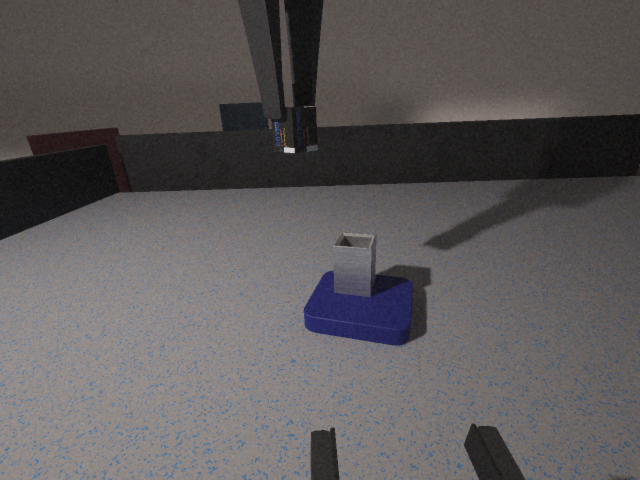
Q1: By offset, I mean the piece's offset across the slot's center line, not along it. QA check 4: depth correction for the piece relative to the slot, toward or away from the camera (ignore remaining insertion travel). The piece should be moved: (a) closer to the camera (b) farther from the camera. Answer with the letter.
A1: b
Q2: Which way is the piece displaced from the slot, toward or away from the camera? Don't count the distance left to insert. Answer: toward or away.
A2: toward
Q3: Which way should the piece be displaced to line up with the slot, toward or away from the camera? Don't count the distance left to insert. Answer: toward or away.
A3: away
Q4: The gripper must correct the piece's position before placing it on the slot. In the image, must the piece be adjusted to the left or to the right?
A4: To the right
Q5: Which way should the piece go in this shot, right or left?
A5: It should go right.
